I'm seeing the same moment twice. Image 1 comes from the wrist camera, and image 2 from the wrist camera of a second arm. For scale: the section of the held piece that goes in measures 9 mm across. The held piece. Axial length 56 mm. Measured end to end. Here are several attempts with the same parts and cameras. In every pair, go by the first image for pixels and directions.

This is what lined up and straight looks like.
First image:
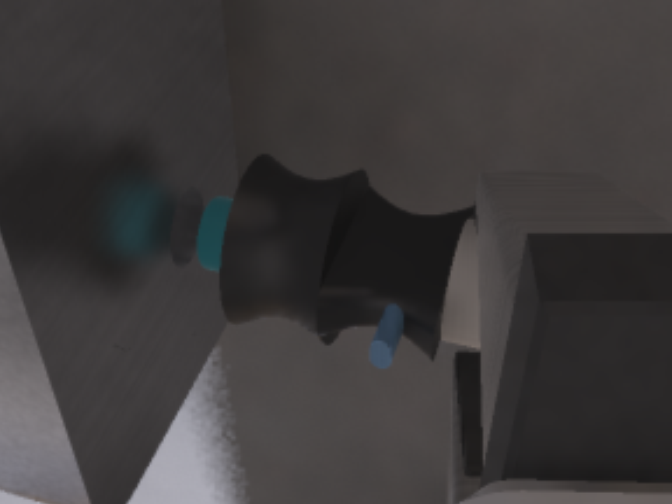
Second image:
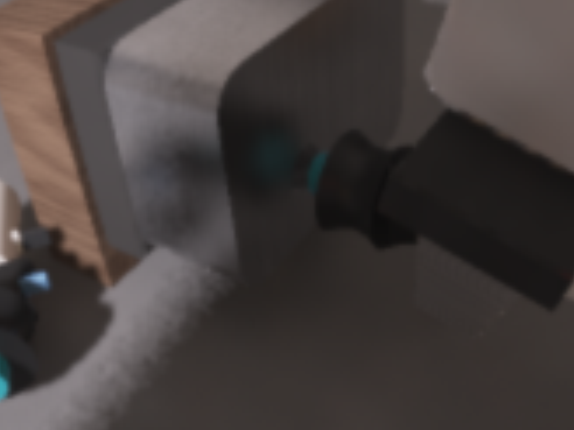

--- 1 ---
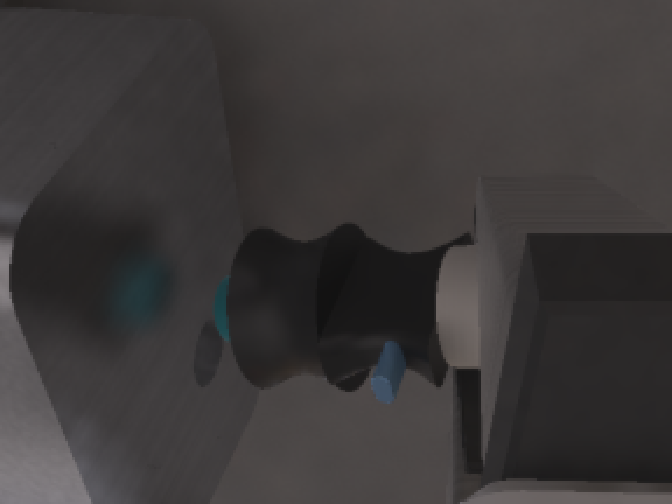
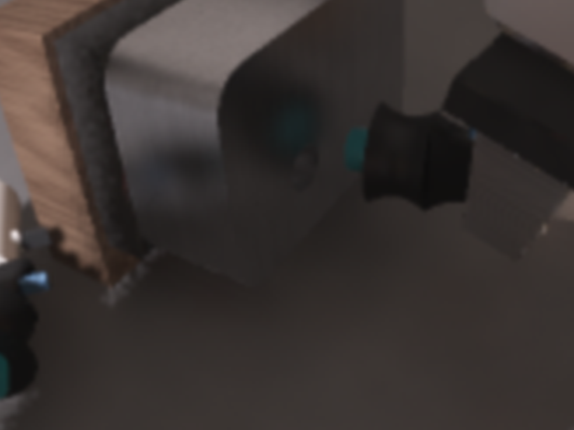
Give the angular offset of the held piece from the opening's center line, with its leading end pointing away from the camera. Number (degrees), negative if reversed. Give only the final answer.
10
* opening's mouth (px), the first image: (208, 352)

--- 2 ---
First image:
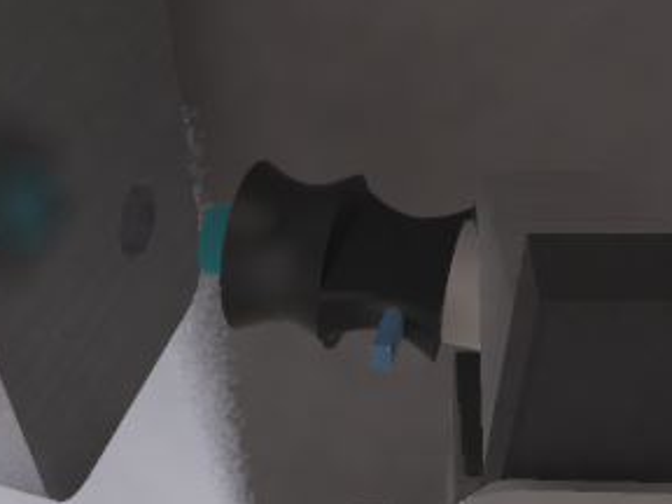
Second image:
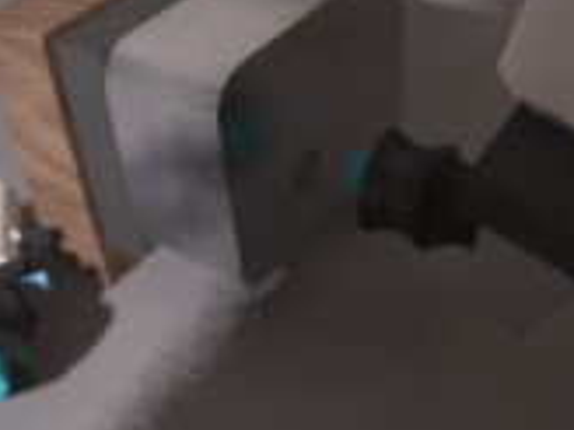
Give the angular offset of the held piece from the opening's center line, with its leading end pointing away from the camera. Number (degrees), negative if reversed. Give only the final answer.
0
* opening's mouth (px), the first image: (138, 221)

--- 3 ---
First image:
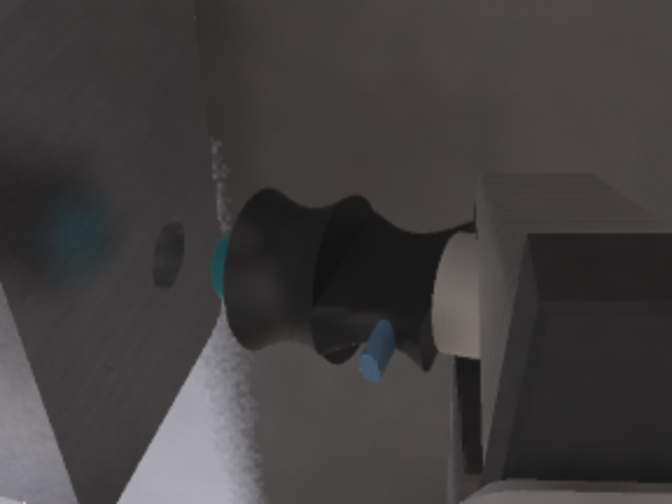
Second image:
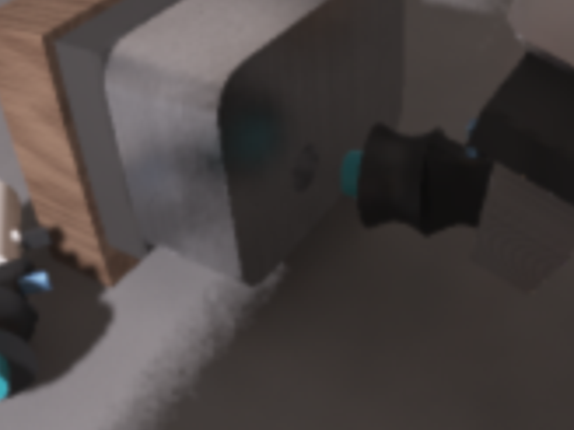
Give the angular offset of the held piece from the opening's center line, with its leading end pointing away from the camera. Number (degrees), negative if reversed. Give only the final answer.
11
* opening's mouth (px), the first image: (169, 255)
